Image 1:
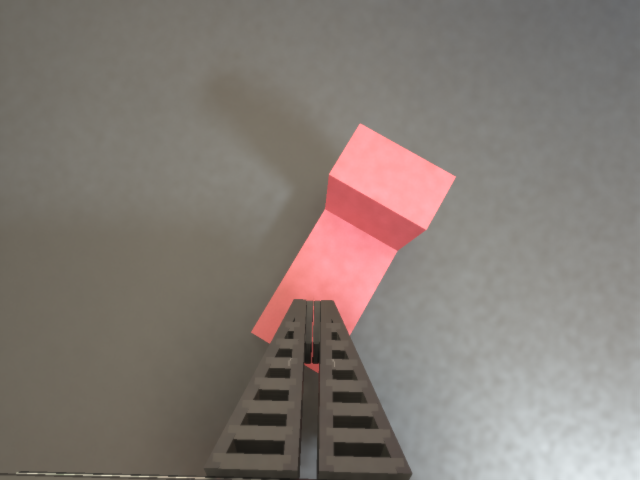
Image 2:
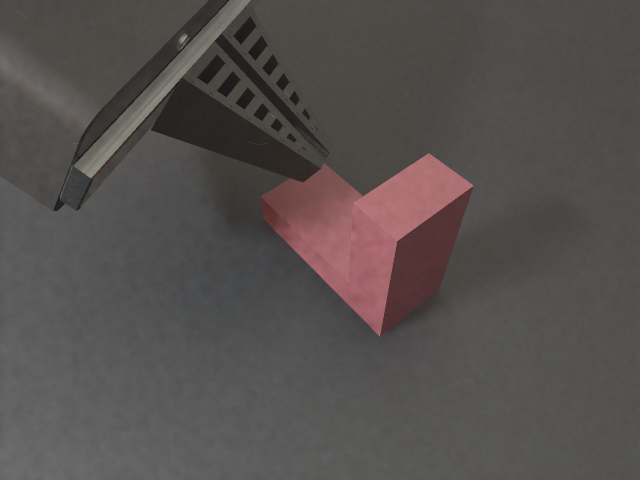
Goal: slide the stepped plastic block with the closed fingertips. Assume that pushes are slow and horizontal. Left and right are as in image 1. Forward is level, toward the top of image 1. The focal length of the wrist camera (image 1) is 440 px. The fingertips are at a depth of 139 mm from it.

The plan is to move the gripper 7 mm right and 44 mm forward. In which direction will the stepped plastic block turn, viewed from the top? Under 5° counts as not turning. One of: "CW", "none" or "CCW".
CW

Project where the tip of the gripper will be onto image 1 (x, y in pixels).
(334, 177)

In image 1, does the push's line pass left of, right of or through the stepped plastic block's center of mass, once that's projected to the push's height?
Left of it
